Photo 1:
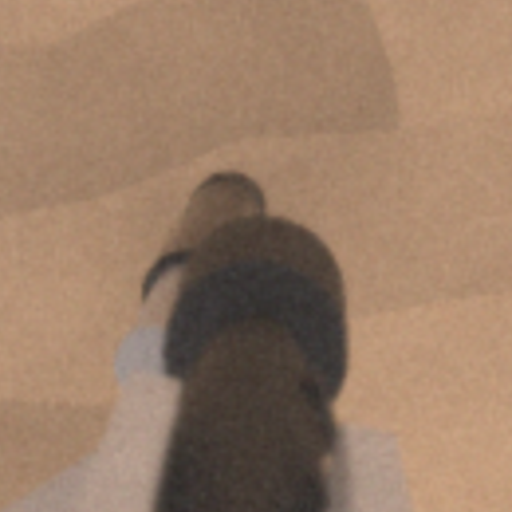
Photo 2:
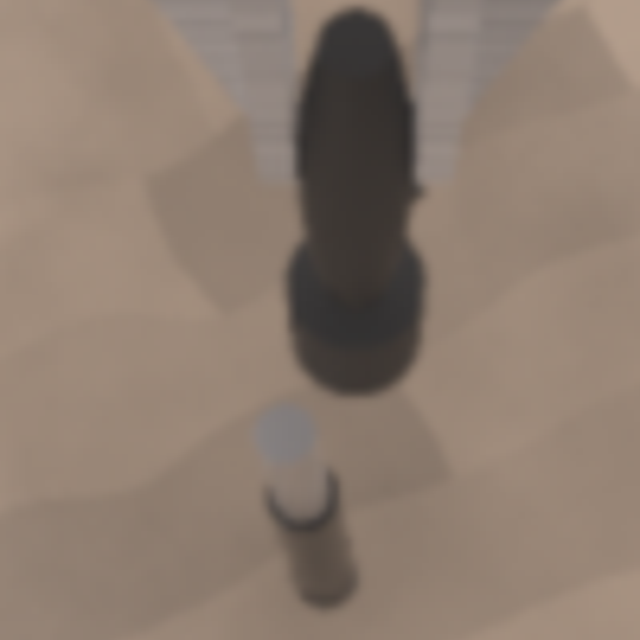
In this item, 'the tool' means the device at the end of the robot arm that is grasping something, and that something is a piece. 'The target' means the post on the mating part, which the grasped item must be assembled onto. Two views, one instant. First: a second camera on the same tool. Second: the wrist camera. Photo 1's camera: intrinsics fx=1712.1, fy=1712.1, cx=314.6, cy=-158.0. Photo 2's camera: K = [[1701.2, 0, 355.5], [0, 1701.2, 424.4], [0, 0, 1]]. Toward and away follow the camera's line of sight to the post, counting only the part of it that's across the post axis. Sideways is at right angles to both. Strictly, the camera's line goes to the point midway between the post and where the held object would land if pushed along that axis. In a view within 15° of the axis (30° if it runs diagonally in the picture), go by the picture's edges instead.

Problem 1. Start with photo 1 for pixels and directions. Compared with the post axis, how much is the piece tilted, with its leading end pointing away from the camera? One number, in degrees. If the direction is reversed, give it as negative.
0
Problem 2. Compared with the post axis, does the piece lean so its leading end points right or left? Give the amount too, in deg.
3 deg left
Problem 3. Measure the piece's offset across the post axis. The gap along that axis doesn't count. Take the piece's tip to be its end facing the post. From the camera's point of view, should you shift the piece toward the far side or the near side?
The far side
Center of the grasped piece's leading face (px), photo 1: [262, 297]
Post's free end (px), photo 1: [153, 366]
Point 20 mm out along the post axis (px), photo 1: [119, 436]
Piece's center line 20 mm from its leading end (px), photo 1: [254, 366]
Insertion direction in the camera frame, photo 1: [0.04, 0.02, 1.00]
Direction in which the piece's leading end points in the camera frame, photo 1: [0.00, 0.00, 1.00]
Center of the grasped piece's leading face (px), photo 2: [355, 336]
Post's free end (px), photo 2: [285, 433]
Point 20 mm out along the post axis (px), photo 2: [268, 376]
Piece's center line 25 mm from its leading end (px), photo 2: [355, 250]
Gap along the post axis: 5.2 mm
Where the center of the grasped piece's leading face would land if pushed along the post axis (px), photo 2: [357, 351]
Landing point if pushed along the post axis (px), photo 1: [266, 284]
